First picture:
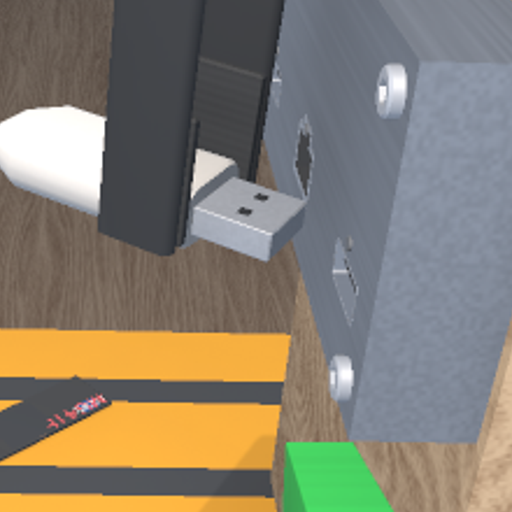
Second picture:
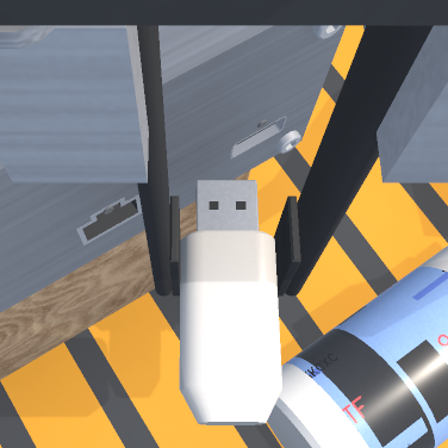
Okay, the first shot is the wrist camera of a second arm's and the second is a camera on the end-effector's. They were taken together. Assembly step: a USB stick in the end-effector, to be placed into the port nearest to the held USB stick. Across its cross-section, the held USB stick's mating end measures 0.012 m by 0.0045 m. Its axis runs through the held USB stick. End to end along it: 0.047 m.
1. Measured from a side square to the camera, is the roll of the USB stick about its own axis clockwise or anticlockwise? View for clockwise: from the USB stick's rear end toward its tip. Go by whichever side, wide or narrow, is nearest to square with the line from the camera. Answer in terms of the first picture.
clockwise
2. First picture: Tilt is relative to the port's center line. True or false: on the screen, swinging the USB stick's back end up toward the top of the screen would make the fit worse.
True
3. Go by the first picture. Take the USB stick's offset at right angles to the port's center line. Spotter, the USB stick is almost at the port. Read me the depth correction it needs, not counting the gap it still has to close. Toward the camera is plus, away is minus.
+9.9 mm
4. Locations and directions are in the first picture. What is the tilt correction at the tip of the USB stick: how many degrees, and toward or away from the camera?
27.3° away from the camera
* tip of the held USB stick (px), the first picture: [288, 231]
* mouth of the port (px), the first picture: [344, 280]
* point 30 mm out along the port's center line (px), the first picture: [111, 274]
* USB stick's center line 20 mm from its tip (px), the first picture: [162, 187]
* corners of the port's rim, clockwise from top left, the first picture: [338, 238], [356, 289], [350, 325], [332, 272]
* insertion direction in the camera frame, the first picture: [1.00, 0.03, 0.03]
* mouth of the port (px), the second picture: [258, 137]
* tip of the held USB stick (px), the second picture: [226, 184]
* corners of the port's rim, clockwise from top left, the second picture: [233, 145], [285, 116], [281, 130], [231, 158]
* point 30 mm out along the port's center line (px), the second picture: [343, 253]
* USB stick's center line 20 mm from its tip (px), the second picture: [228, 278]
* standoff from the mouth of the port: 5.7 mm
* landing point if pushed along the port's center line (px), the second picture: [210, 163]
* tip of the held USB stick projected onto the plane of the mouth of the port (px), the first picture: [329, 232]
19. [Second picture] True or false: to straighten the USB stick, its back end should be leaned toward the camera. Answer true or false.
false
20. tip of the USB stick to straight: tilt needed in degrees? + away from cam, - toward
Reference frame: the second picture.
-15.2°
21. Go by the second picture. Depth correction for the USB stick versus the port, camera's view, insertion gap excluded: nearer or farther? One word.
farther
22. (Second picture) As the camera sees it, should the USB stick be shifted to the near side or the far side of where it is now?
the far side
